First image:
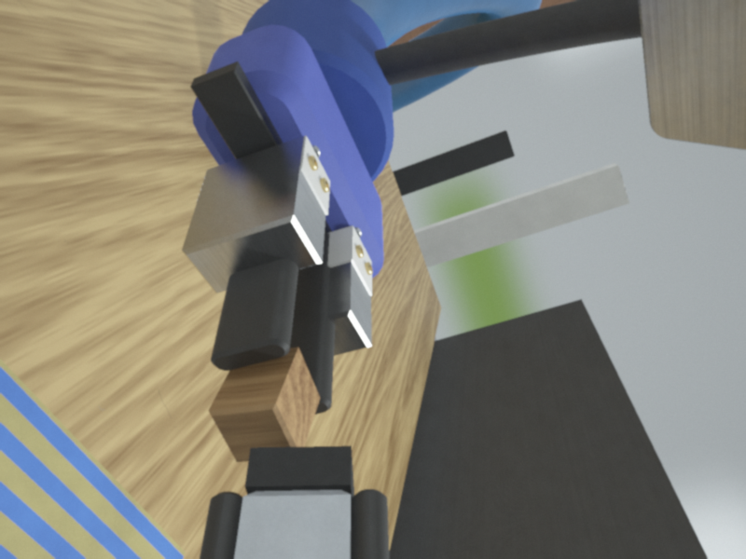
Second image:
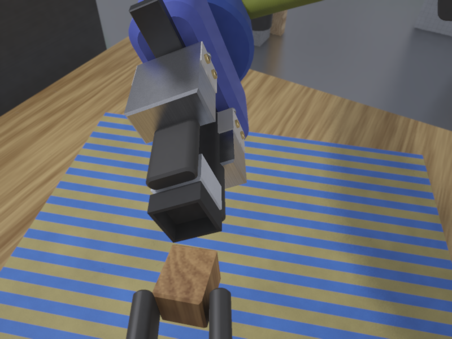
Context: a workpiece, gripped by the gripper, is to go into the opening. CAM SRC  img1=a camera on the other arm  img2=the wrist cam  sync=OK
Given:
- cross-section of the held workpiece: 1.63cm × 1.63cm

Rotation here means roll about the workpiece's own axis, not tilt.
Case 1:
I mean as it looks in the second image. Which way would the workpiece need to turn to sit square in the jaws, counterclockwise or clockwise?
Clockwise
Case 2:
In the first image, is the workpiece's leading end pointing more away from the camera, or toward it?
Toward
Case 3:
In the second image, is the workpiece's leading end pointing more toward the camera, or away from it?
Away
